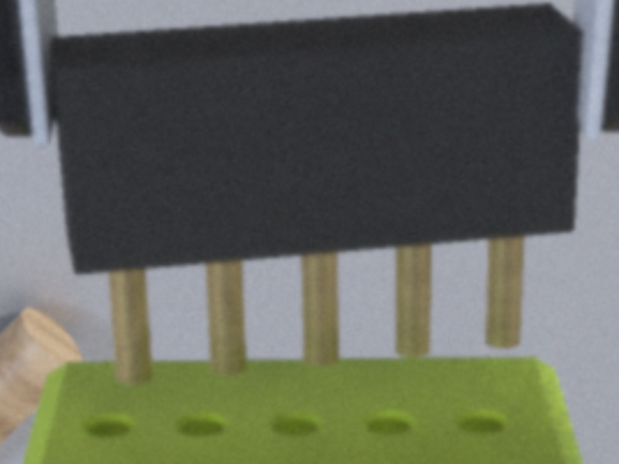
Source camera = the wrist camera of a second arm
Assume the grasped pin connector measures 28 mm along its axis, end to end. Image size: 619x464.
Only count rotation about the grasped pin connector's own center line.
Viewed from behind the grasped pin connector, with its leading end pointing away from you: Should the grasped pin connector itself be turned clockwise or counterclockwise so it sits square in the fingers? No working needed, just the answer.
Clockwise

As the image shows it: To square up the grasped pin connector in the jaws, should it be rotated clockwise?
Yes

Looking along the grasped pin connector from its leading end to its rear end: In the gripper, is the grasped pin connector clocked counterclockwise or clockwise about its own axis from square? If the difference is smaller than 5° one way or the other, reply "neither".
Clockwise

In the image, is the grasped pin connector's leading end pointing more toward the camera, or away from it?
Away

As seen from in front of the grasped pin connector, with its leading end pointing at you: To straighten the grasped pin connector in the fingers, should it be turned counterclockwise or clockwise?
Counterclockwise
